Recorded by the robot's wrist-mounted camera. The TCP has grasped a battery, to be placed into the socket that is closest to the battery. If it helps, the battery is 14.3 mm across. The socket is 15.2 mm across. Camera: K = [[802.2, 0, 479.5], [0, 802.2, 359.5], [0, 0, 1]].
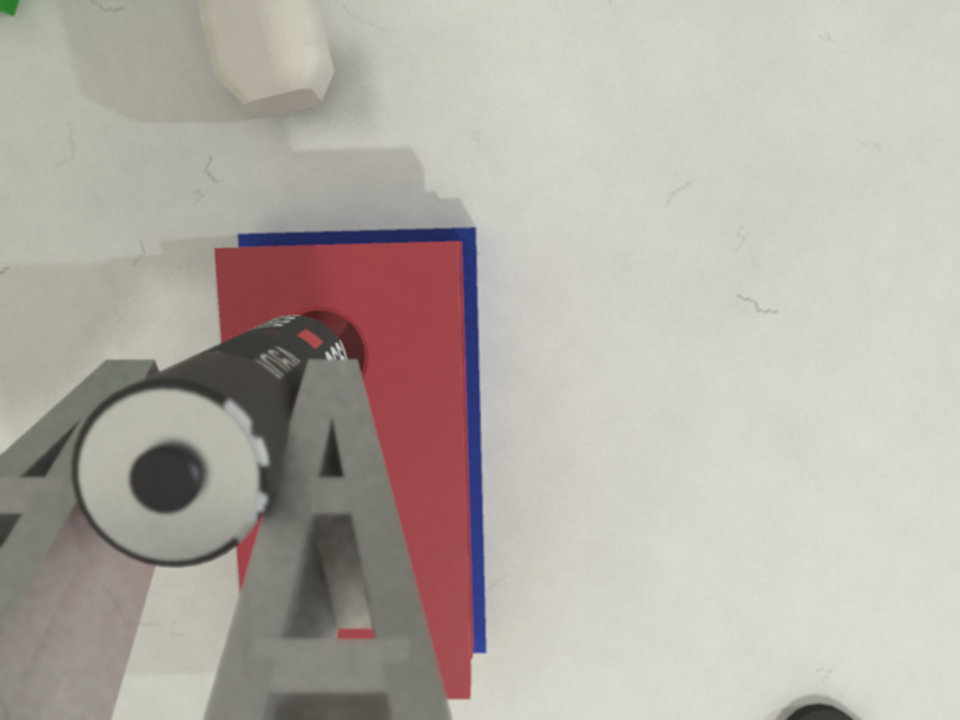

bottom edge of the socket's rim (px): [321, 398]
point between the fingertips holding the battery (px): [245, 407]
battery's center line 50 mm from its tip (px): [169, 476]
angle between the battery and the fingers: 34°
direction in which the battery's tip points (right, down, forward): [-0.04, -0.15, 0.99]
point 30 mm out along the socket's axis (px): [271, 386]
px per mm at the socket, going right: 5.8

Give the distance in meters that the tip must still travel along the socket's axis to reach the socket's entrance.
Can't tell exactly when looking along the axis: probably 0.0260 to 0.0410 m. A look from the side would settle it.
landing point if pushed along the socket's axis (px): [337, 340]

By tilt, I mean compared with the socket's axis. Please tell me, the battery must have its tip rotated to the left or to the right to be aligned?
To the right.

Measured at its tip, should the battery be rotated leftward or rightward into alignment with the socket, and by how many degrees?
Rightward, 4°

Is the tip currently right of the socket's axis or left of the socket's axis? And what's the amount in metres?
right, 0.0031 m

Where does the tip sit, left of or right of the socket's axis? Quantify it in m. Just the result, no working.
right, 0.0031 m

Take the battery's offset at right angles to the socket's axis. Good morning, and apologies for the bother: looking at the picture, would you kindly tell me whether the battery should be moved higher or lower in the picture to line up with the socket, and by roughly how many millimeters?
Lower, by 2.4 mm

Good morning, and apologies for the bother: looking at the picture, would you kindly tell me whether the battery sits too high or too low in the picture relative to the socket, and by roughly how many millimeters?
Too high, by 2.4 mm
